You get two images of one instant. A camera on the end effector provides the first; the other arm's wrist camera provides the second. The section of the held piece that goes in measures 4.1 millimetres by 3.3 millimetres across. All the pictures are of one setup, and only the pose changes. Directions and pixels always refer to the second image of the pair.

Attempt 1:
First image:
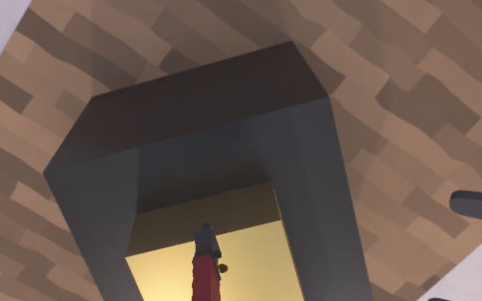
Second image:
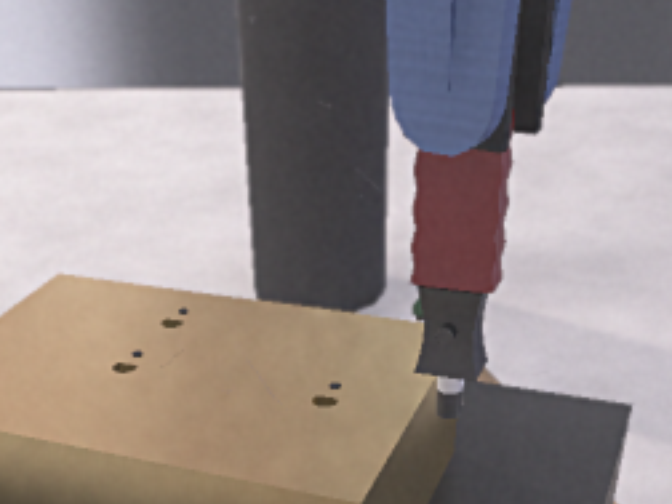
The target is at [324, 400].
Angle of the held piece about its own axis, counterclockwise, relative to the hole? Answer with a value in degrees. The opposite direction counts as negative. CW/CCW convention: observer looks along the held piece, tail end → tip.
-1
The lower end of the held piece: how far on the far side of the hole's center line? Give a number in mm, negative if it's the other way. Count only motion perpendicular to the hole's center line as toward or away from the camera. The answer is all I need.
-6
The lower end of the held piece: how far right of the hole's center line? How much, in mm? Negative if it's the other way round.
20
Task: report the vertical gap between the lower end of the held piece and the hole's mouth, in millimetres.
2 mm

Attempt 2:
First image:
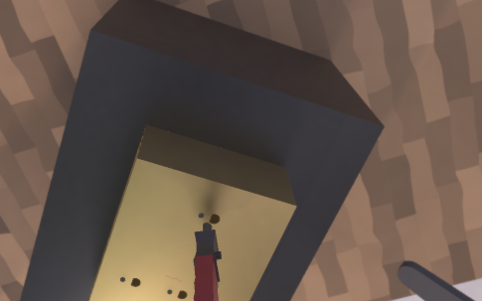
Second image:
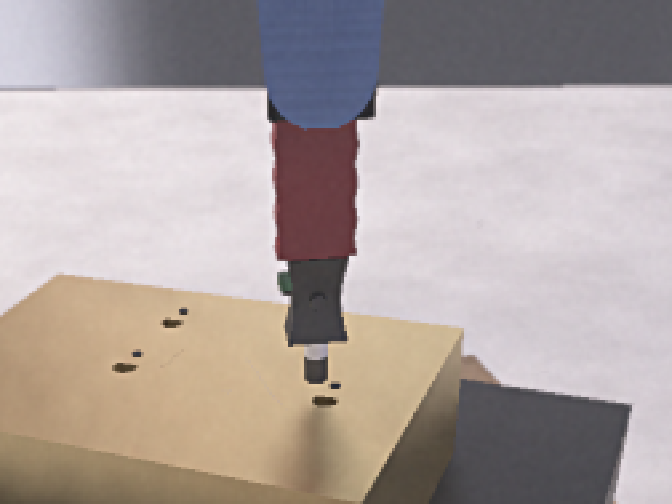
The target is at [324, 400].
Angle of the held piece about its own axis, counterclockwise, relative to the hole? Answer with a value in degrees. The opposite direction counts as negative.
27
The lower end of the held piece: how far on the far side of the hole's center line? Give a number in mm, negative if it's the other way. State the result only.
3
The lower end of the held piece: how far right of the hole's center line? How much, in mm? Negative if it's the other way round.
-1
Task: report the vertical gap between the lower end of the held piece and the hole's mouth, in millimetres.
3 mm

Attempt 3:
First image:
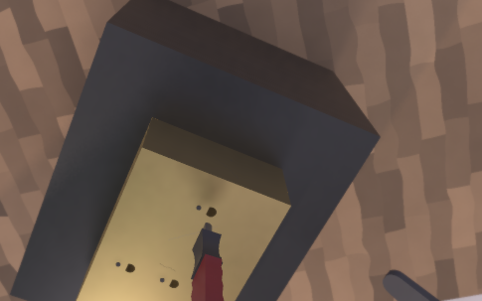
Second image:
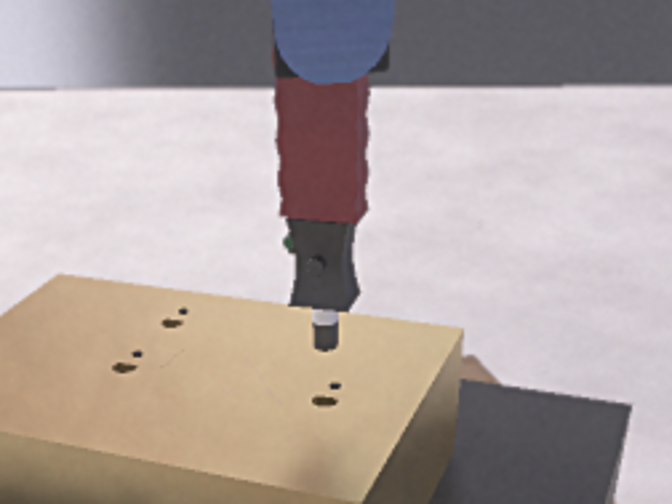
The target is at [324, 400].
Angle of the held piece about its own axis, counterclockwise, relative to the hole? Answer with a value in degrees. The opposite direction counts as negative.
2
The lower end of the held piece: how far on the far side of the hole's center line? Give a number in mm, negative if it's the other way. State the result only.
1
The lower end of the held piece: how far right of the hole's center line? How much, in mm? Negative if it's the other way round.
0
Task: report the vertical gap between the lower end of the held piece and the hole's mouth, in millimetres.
10 mm
